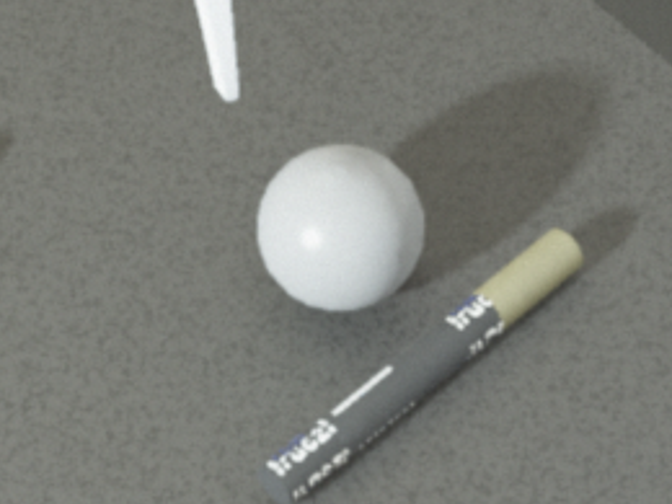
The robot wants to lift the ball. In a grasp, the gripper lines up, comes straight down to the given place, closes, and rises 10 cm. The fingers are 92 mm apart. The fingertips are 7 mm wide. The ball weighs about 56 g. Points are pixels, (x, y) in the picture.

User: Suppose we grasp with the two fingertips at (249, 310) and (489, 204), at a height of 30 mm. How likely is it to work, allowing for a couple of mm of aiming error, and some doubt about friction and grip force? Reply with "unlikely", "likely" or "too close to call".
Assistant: too close to call
